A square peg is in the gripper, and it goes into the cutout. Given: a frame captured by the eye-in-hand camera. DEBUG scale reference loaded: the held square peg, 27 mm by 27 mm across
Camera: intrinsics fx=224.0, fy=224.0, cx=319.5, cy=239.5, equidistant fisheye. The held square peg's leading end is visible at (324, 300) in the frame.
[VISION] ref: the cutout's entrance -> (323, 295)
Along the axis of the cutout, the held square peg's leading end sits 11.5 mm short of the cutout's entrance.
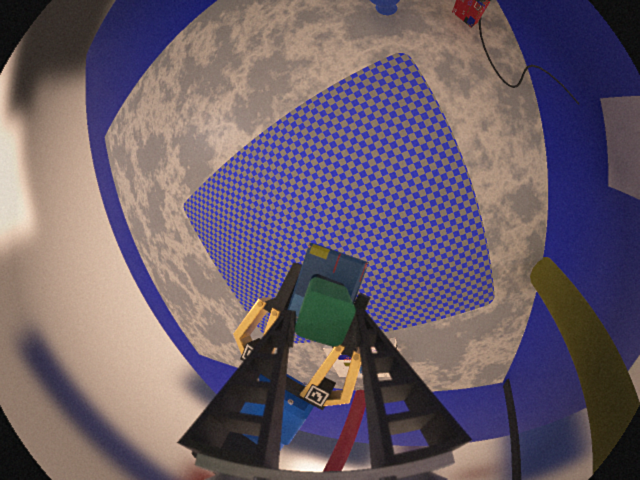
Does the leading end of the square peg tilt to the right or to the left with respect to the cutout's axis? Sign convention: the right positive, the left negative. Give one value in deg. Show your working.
Leading end at (324, 300)
30 mm back along its center line: (324, 316)
If it were straight, that would be at (308, 310)
The difference has a component of 14.9 px to the right
At about 1.73 px/mm, that's 14.9 / 1.73 = 8.6 mm
Its rear end leans asin(8.6 / 30) = 17° that way, so its leading end points to the left
Final answer: -17
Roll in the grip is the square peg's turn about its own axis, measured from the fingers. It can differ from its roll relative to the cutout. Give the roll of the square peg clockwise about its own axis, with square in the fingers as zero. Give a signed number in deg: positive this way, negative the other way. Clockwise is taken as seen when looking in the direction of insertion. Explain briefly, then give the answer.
Across its leading end, its midline runs from (305, 293) to (342, 306)
Square in the fingers, that would run from (304, 300) to (344, 299)
So it's rolled about 20° clockwise
Final answer: 20
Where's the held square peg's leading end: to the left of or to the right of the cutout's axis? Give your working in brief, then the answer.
Leading end at (324, 300), cutout at (323, 295)
Gap along the axis ≈ 11.5 mm
Pushed straight in, it lands at (328, 297)
Its miss has a component of 4.9 px to the right
Scale that way ≈ 1.32 px/mm
Offset = 4.9 / 1.32 = 3.7 mm
Final answer: Right
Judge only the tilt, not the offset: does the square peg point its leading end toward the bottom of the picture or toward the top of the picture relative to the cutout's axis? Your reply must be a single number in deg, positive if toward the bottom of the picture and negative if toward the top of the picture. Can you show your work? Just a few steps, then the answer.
Leading end at (324, 300)
30 mm back along its center line: (324, 316)
If it were straight, that would be at (308, 310)
The difference has a component of 5.6 px toward the bottom of the picture
At about 1.73 px/mm, that's 5.6 / 1.73 = 3.2 mm
Its rear end leans asin(3.2 / 30) = 6° that way, so its leading end points toward the top of the picture
Final answer: -6
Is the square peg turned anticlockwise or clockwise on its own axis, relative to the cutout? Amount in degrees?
Clockwise, 1°
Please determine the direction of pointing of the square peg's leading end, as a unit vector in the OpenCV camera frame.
[0.01, -0.04, 1.00]
